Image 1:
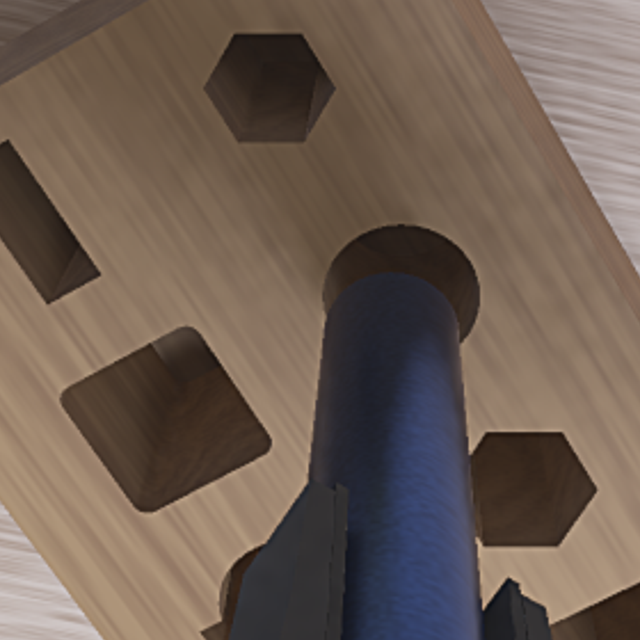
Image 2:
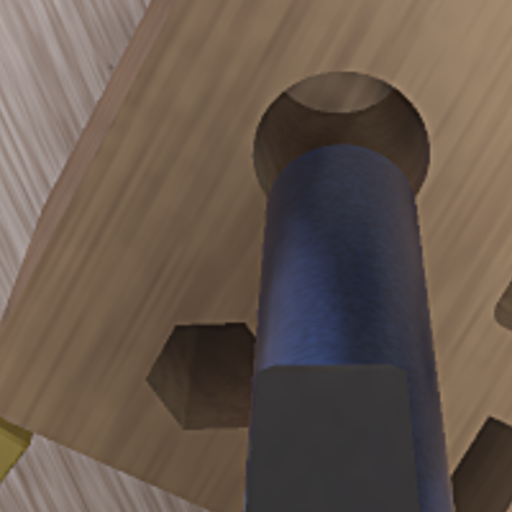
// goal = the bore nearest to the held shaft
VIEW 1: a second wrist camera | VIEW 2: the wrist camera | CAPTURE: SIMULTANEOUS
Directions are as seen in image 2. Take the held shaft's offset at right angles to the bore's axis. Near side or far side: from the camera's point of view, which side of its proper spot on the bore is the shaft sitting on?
Far side
